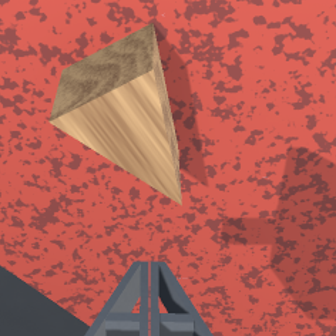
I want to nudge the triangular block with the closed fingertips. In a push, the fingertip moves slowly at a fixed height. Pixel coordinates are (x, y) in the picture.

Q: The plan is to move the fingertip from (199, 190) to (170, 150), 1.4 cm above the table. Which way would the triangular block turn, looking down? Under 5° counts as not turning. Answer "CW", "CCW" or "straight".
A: straight
